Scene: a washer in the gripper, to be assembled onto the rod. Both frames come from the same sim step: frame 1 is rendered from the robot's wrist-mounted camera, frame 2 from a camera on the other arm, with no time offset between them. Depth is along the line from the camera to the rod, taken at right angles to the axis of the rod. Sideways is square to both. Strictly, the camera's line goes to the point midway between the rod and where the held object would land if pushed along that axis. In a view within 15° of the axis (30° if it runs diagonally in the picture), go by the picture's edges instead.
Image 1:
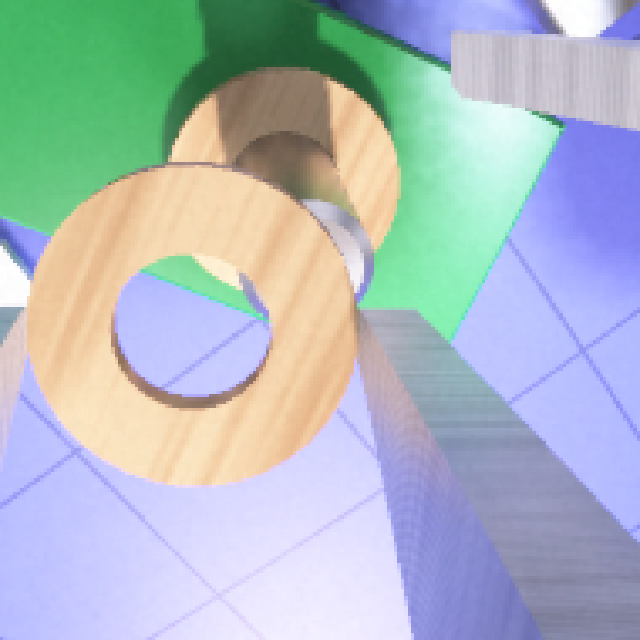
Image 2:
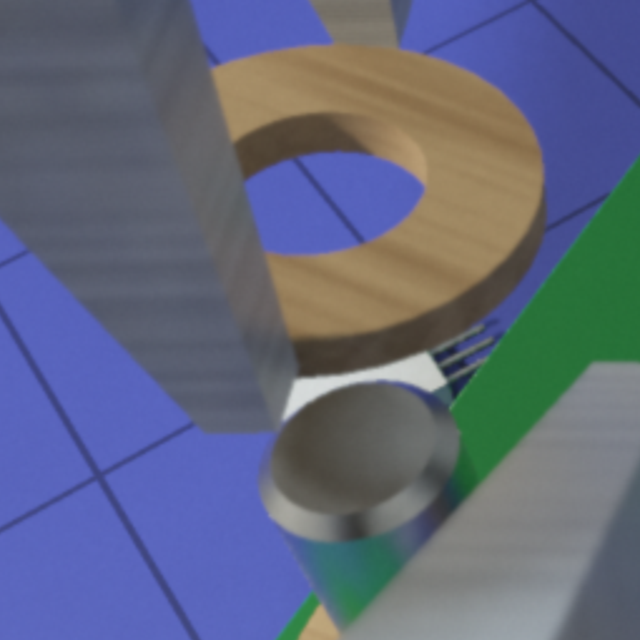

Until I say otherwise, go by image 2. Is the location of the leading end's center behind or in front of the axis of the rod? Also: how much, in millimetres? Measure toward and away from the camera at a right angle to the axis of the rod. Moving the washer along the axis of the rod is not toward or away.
12.0 mm behind
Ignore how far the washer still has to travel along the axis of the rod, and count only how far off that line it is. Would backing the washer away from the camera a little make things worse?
Yes
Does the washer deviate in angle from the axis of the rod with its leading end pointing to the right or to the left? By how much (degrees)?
8 degrees left
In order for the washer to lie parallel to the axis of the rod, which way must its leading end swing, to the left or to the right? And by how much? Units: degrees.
8 degrees right
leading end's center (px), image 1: (193, 322)
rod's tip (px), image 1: (307, 270)
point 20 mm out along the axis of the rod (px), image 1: (326, 341)
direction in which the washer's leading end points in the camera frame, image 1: [0.09, -0.29, 0.95]
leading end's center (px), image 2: (325, 221)
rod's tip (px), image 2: (353, 446)
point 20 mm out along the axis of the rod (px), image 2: (268, 274)
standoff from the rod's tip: 11.9 mm
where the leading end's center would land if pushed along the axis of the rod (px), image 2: (369, 321)
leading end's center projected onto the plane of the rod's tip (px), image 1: (193, 281)
